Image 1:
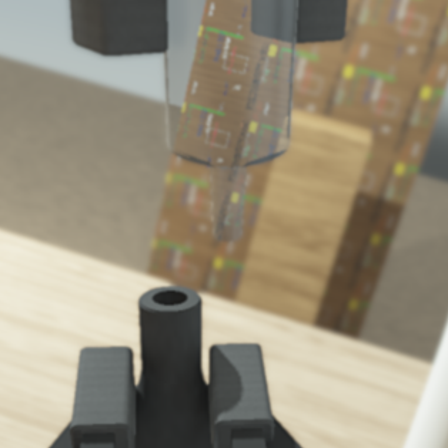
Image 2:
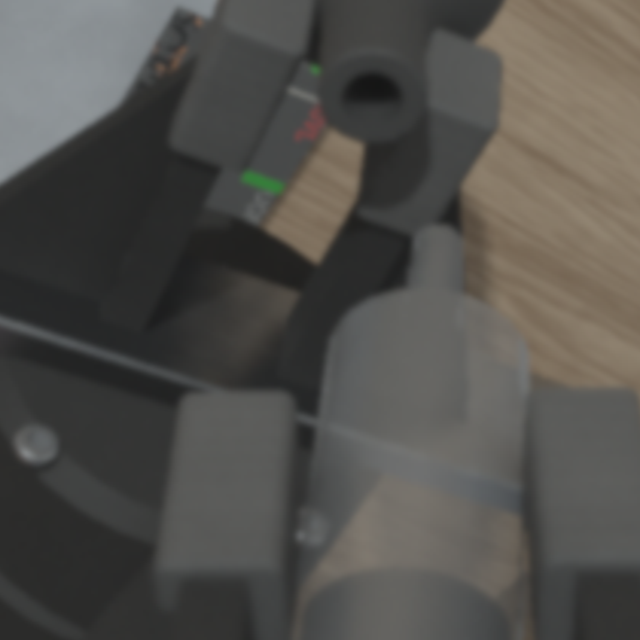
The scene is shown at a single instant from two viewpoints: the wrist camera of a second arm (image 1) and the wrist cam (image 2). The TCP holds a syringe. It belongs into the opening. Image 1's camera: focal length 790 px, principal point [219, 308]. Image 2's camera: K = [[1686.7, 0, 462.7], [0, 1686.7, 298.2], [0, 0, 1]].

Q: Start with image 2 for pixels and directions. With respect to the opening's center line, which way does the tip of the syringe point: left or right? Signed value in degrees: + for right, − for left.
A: 4

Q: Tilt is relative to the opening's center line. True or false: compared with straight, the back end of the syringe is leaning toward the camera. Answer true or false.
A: false

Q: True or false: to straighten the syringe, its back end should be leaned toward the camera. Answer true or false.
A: true

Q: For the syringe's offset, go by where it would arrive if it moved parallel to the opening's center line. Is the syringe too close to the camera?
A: No.
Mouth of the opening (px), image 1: [170, 297]
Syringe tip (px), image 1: [227, 235]
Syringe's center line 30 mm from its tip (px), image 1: [229, 41]
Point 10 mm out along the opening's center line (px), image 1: [168, 242]
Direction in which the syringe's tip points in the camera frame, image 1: [0.00, 0.82, 0.57]
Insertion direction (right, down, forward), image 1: [-0.01, 0.90, 0.44]
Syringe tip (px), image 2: [438, 242]
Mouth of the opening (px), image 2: [372, 98]
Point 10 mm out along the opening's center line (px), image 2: [371, 152]
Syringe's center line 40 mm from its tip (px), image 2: [410, 582]
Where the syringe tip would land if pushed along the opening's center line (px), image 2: [436, 169]
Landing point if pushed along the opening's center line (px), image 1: [226, 309]
